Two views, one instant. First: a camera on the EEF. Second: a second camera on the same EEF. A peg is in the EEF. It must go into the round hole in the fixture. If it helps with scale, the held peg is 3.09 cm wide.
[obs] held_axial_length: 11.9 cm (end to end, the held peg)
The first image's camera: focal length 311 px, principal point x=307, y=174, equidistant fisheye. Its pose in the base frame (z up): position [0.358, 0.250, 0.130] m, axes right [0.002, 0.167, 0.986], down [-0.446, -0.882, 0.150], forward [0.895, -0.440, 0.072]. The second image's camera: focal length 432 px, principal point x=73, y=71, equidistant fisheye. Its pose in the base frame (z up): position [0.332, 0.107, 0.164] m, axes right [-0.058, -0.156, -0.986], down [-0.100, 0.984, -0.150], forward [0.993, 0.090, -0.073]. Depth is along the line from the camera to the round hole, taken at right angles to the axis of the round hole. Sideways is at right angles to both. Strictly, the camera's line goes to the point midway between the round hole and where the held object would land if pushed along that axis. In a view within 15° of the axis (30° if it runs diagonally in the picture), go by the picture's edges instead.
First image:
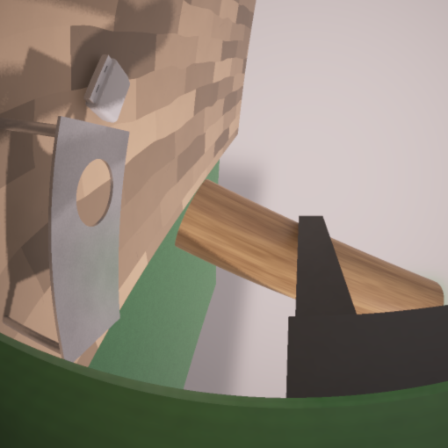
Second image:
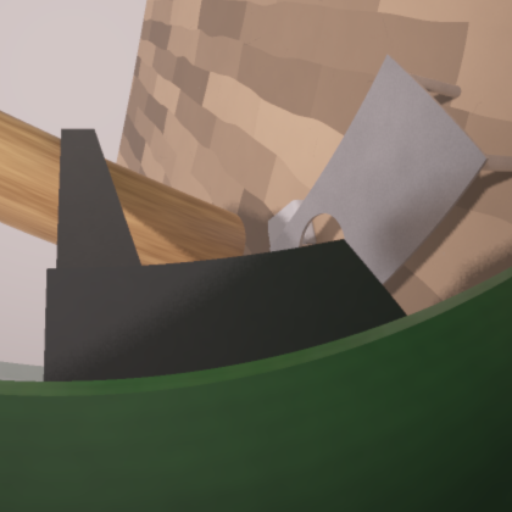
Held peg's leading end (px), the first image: x=191, y=212
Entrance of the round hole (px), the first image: x=96, y=193
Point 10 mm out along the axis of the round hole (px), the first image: x=113, y=196
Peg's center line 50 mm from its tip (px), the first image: x=299, y=262
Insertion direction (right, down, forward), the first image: [-0.99, -0.15, -0.07]
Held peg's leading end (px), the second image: x=215, y=252
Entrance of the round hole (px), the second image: x=320, y=251
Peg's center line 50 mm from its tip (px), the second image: x=92, y=206
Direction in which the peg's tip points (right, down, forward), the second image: [0.89, 0.44, 0.15]
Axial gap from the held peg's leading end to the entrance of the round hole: 48.2 mm
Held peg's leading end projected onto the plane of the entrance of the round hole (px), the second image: x=320, y=251
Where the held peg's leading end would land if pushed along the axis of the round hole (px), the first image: x=96, y=193

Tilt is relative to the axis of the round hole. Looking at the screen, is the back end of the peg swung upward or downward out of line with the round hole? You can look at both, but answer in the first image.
downward

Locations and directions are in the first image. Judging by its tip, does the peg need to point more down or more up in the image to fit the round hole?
down

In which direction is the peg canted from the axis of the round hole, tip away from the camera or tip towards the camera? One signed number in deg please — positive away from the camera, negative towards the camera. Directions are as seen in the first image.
-8

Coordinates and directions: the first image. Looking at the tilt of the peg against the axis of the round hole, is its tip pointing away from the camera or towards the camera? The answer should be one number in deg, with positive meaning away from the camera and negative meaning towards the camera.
-8
